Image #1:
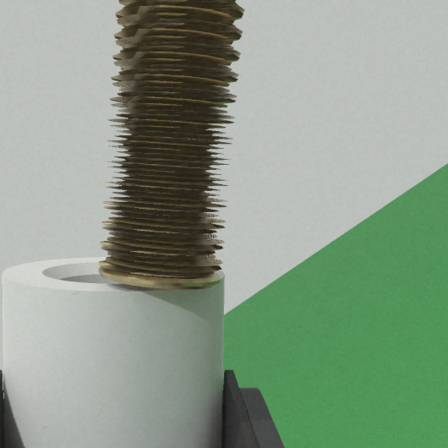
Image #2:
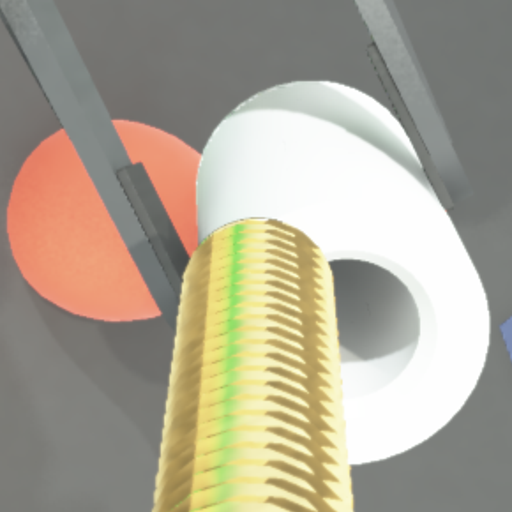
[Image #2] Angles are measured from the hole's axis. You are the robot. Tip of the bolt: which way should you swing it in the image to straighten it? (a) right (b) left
b
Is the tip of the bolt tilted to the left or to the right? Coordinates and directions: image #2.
The tip is tilted to the right.
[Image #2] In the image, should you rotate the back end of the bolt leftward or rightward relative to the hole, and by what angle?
Rightward, 4°
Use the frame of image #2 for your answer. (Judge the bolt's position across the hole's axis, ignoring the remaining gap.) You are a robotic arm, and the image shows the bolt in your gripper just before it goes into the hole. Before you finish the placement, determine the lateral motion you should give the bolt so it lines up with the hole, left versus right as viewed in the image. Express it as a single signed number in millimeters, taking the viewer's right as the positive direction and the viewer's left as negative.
+9.9 mm
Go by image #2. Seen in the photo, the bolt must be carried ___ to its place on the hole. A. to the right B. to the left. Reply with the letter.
A
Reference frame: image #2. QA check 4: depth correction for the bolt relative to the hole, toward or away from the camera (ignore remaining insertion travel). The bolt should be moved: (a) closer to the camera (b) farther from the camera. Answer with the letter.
b
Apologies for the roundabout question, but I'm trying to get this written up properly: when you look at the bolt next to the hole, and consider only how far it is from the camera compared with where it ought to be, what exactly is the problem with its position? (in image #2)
It's too close to the camera
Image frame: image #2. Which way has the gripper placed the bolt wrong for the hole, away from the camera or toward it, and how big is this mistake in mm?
Toward the camera, 10.1 mm.
